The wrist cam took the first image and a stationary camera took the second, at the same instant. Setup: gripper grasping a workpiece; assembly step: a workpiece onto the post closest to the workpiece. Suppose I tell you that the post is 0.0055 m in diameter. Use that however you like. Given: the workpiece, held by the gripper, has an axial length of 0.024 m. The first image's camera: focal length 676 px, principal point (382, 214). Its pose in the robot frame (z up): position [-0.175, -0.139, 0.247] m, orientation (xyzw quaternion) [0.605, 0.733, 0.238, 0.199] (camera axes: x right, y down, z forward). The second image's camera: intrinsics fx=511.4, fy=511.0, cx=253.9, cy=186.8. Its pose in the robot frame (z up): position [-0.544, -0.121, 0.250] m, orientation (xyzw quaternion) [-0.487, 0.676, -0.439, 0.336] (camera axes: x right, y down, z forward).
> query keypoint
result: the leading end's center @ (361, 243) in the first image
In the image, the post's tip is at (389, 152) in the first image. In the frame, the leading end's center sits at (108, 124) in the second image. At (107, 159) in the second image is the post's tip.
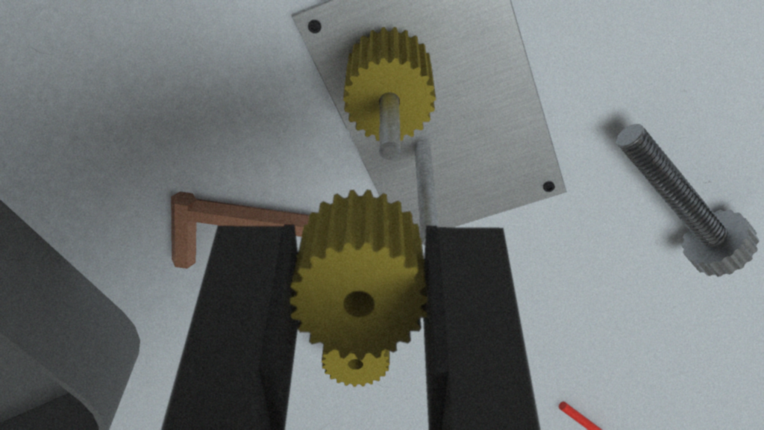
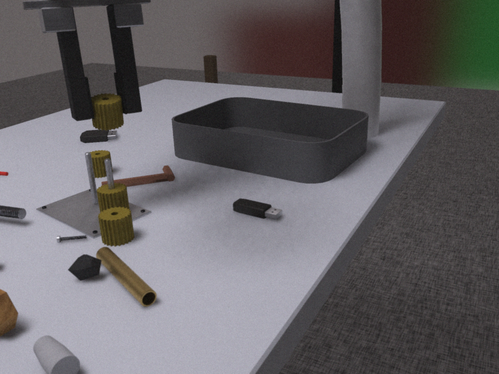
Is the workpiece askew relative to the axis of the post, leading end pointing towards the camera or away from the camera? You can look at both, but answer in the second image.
away
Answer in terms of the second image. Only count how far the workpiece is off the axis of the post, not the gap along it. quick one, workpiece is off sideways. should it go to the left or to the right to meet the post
to the left
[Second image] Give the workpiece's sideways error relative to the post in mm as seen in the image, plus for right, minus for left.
+5.3 mm
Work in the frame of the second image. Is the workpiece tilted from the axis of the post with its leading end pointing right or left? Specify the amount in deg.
left, 1 deg
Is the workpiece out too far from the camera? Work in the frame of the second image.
Yes
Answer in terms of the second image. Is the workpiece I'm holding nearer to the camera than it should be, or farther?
It's farther than it should be.
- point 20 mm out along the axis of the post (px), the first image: (390, 197)
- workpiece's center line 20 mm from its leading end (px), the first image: (359, 292)
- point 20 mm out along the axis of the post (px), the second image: (104, 137)
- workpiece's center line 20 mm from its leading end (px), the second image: (106, 103)
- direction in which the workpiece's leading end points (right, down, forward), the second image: [-0.04, 0.85, 0.52]
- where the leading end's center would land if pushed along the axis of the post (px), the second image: (113, 156)
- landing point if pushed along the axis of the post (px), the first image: (364, 171)
